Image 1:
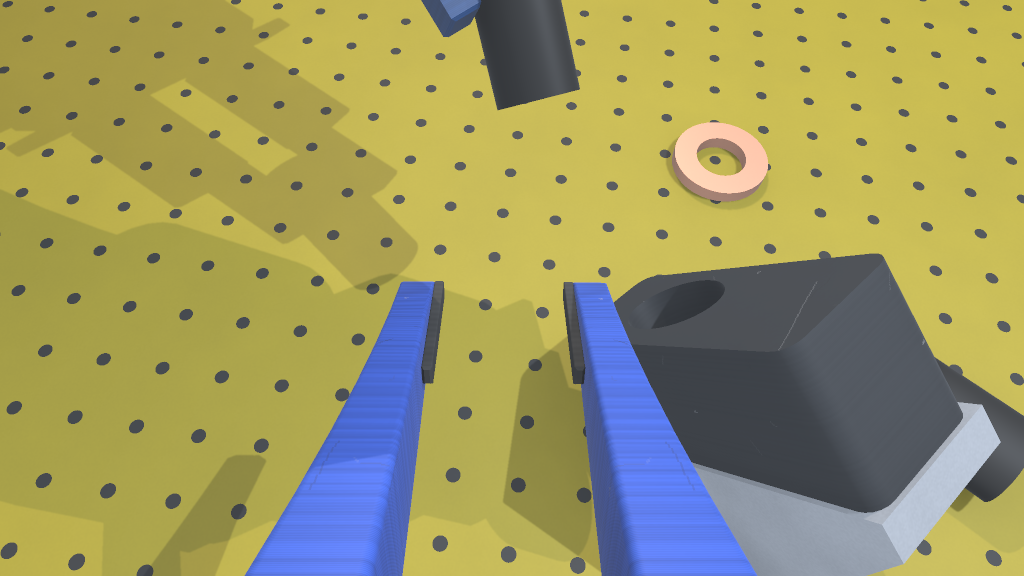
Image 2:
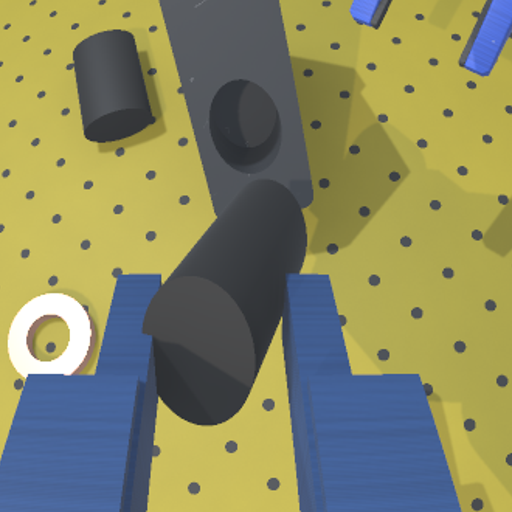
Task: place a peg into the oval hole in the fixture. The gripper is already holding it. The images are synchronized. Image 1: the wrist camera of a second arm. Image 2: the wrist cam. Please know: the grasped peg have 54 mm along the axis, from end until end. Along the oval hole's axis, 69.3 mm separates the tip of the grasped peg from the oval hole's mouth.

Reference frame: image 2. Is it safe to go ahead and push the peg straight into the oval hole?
No. Swing the peg's rear end 15.7 degrees right and 8.9 degrees away from the camera, pivoting on its leading end. Twist it 12.4 degrees counterclockwise, as seen from its rear end. Move the peg 2.2 mm left and 4.6 mm towards the camera. Then push it straight in.
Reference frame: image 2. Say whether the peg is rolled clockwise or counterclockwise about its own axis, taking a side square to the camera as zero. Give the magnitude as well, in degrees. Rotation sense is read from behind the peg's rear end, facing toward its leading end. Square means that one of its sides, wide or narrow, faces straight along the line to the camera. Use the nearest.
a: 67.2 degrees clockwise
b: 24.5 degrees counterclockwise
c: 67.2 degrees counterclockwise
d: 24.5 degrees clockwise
b
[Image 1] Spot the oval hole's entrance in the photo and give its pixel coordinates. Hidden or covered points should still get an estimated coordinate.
x=673, y=304
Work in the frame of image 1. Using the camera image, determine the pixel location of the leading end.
x=537, y=100
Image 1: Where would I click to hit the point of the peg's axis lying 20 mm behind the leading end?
x=520, y=25
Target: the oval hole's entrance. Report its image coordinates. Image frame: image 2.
x=245, y=128
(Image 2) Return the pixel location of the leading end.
x=264, y=240
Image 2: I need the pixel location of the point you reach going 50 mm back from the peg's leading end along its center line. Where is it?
x=203, y=346
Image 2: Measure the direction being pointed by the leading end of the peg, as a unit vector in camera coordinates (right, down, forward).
[0.29, -0.49, 0.82]
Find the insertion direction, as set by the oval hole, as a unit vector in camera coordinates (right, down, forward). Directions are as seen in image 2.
[0.00, -0.61, 0.79]
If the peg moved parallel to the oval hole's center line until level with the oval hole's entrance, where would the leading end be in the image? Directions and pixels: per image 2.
x=253, y=139
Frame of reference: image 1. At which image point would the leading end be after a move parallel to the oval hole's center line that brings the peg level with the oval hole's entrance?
x=660, y=307
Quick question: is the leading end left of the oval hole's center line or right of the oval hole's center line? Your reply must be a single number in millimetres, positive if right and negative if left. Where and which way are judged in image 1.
-4.0
